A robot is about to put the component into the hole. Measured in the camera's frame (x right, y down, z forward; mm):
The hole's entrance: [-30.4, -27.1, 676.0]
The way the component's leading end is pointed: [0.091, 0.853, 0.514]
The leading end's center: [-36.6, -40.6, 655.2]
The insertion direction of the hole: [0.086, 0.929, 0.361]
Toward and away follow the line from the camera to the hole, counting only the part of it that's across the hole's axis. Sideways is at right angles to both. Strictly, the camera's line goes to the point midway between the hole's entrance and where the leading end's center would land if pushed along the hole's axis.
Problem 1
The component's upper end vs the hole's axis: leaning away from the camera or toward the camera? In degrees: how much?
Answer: toward, 10 degrees
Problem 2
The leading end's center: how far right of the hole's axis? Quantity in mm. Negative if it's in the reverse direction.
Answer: -6
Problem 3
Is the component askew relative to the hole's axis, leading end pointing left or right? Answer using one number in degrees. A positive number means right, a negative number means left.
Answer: 1
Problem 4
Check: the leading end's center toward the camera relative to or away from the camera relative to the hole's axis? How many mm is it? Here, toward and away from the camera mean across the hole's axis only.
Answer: toward, 14 mm
